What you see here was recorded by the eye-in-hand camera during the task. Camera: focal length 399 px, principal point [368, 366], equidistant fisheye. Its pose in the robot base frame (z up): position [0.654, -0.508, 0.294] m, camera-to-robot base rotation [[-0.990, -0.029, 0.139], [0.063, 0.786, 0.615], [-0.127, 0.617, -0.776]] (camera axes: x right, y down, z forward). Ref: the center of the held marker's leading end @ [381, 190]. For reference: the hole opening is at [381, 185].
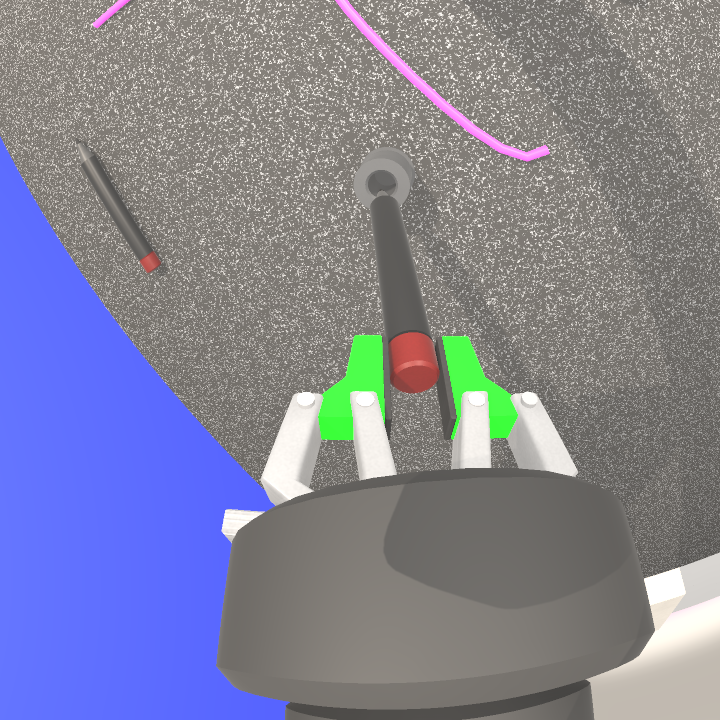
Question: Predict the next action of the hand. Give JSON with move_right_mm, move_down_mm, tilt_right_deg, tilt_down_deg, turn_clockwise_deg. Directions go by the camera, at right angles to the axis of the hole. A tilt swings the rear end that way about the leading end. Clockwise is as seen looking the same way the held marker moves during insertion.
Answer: {"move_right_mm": 0.1, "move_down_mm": -2.3, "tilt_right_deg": -10, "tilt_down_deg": -10, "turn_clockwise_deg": 0}
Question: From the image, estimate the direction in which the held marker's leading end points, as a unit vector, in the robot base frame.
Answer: [0.16, -0.19, -0.97]
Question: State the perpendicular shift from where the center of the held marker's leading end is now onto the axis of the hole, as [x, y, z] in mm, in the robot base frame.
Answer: [-0.2, -2.2, 0.0]
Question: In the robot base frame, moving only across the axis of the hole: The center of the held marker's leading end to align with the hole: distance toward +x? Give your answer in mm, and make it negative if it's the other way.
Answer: 0
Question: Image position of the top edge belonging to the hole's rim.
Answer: [381, 172]
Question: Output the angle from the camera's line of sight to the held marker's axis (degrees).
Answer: 24
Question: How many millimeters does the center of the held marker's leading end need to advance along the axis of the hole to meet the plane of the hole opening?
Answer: Unclear from nearly end-on: probably 0 to 21 mm. A side view would settle it.
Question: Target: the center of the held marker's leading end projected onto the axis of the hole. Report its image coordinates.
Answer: [381, 186]
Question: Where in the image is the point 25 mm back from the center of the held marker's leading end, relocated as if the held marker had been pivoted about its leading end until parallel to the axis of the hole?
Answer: [375, 201]
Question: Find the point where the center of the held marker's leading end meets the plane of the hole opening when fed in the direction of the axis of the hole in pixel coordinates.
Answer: [381, 189]
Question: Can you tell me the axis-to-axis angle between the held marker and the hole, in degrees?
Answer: 15
